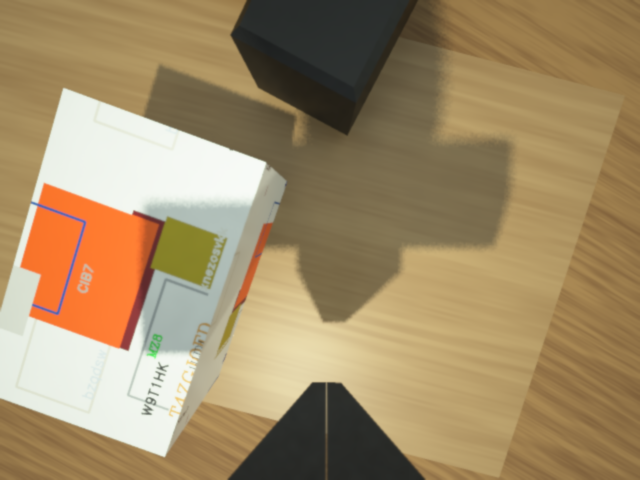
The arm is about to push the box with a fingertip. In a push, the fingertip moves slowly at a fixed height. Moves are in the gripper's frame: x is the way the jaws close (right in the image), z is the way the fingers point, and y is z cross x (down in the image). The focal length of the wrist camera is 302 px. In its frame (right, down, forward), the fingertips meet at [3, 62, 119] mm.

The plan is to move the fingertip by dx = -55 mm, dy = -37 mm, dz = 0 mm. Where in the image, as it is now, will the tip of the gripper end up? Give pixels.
[184, 304]

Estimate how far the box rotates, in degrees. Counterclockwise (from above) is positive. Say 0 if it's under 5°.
0

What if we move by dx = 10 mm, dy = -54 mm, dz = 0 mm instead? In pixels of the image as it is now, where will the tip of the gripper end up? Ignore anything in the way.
[353, 260]

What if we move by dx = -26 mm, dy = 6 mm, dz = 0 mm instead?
[262, 410]

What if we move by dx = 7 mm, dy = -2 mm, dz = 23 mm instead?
[340, 363]
